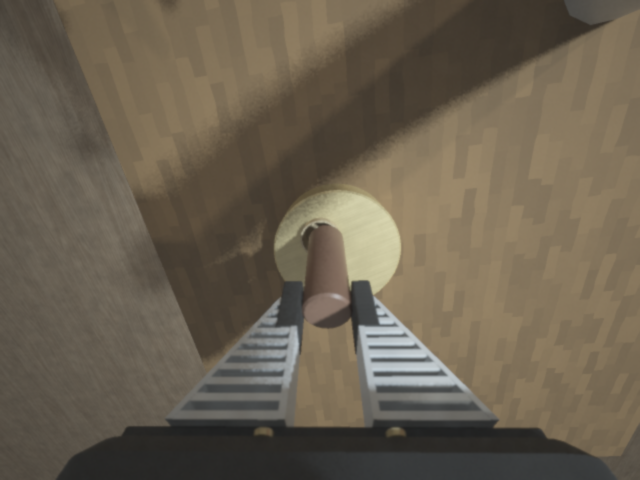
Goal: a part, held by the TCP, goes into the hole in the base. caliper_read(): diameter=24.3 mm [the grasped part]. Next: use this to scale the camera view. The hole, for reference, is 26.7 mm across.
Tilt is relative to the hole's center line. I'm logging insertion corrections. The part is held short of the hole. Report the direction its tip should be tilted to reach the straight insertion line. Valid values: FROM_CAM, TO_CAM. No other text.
FROM_CAM
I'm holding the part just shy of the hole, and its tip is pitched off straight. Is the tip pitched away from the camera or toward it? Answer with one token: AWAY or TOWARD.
TOWARD
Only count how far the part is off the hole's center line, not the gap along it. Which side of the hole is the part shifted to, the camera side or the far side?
The camera side, 1.8 mm.
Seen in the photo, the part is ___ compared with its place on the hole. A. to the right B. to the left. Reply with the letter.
A
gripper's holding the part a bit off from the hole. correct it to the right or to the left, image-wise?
to the left
